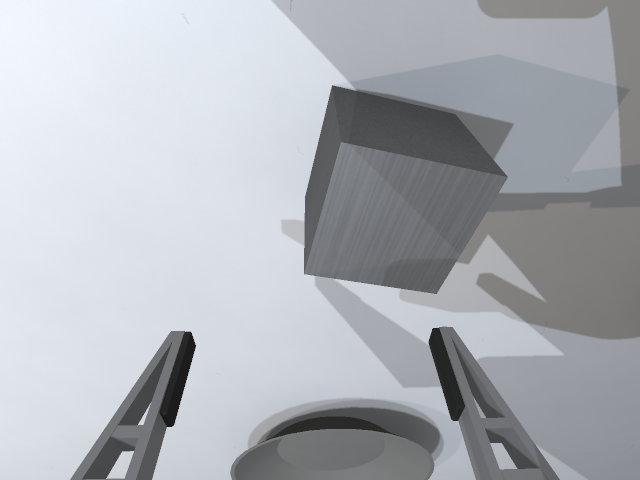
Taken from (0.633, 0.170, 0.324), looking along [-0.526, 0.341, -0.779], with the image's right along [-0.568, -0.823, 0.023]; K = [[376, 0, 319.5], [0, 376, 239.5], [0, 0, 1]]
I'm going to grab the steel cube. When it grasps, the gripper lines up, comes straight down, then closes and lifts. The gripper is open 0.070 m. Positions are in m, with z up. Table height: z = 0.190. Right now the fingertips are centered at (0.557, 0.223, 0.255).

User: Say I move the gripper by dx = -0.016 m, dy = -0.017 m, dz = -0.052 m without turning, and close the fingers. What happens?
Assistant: It slips out as the fingers close.

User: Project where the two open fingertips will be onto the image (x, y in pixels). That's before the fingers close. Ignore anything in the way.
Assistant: (282, 236) and (451, 234)
